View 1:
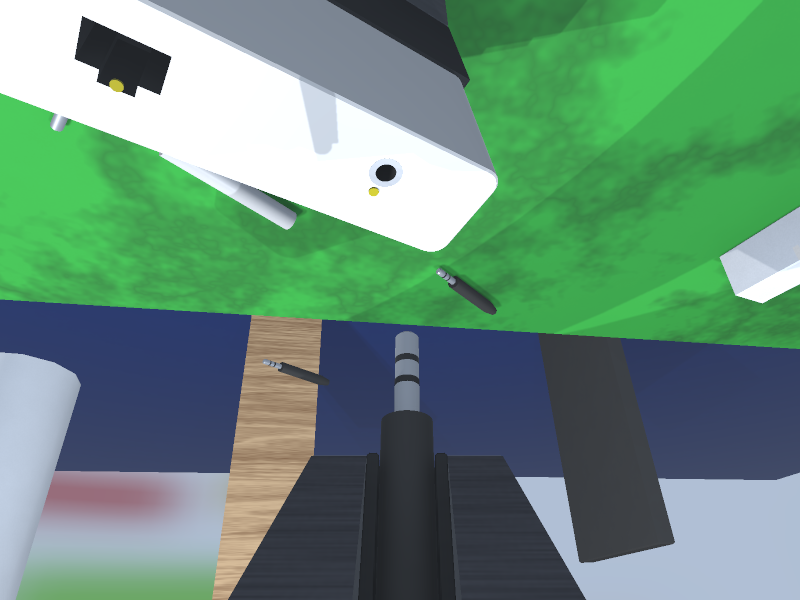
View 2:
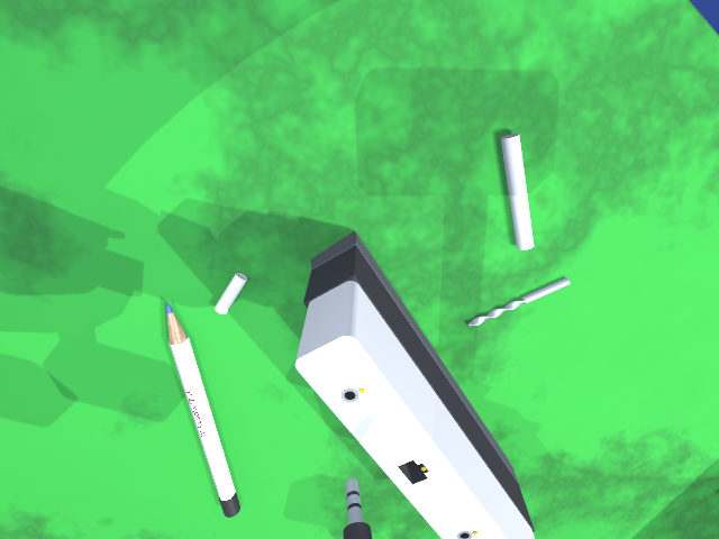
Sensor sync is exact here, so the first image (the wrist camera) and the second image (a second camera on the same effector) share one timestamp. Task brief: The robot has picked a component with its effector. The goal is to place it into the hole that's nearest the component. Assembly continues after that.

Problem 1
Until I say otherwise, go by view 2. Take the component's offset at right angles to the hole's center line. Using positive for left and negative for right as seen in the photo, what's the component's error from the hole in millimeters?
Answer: -1.7 mm
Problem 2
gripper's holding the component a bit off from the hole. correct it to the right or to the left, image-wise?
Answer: to the left
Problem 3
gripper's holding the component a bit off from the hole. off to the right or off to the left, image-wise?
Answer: to the right
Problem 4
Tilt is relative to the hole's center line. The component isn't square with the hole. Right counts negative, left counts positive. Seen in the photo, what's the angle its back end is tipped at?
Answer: -8°
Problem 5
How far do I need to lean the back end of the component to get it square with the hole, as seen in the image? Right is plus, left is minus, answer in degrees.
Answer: -8°
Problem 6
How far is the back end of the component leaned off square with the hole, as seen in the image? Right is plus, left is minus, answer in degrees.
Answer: 8°
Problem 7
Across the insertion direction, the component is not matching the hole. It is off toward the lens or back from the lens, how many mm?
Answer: Toward the lens, 2.4 mm.
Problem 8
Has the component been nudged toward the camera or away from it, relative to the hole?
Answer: Toward it
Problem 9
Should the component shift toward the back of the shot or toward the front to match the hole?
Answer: Toward the back
